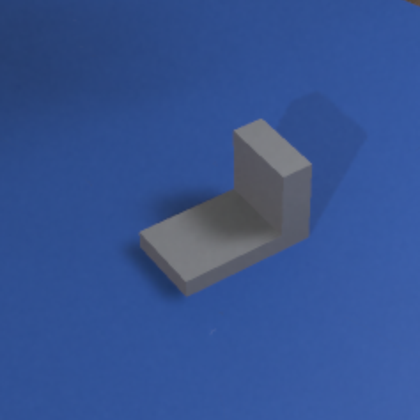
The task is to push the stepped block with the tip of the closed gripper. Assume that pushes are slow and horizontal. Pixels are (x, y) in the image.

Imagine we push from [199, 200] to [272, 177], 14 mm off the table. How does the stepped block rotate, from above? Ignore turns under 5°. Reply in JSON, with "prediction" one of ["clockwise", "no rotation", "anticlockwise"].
{"prediction": "clockwise"}
